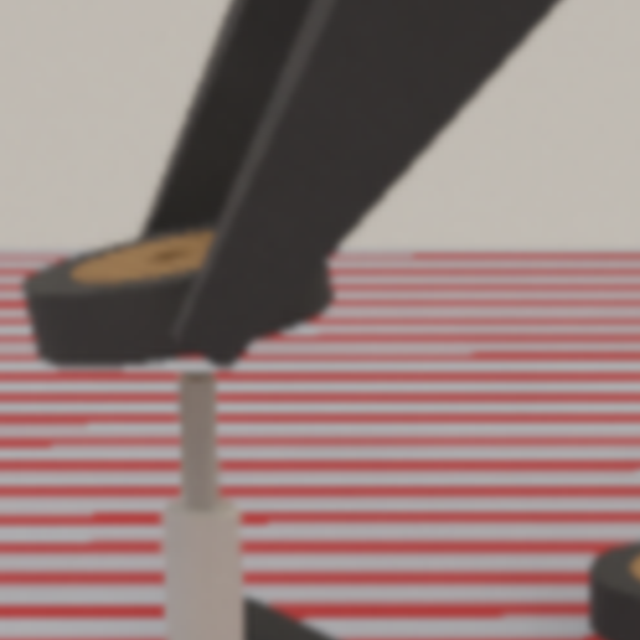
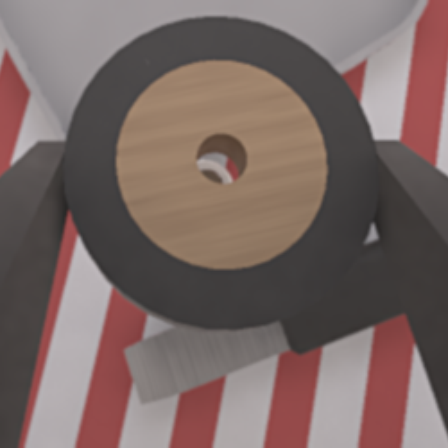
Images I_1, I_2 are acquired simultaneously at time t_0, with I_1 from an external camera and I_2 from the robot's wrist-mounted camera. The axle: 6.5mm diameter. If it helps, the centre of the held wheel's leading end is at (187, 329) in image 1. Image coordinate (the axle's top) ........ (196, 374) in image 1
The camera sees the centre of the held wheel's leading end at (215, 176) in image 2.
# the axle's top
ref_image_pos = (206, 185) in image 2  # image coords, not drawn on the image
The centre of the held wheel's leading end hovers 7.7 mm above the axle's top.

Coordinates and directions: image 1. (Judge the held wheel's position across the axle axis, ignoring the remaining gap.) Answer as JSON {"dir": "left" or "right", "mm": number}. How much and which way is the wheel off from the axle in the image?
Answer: {"dir": "left", "mm": 1.4}

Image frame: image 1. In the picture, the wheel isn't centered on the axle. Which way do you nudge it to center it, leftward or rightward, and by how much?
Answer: Rightward, 1.4 mm

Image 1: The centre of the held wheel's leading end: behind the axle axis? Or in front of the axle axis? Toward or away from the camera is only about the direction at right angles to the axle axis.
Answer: behind

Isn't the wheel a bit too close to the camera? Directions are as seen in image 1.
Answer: No

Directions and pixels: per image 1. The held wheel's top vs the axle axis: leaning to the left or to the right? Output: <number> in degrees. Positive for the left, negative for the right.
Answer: 10

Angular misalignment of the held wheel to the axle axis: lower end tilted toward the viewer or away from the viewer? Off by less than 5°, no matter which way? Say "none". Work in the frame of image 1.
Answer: none

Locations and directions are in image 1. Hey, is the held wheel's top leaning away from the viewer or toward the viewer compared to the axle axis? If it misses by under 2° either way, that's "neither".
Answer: neither
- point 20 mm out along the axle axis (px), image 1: (193, 259)
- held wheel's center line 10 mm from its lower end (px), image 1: (175, 272)
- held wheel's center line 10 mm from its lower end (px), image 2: (220, 162)
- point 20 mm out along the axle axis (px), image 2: (210, 179)
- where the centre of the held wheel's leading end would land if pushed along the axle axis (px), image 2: (213, 178)
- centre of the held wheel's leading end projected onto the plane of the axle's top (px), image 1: (188, 373)

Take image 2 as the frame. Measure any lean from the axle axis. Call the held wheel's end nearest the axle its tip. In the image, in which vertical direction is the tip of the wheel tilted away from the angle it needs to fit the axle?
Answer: Down

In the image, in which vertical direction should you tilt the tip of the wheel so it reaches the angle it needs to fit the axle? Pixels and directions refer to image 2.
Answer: Up
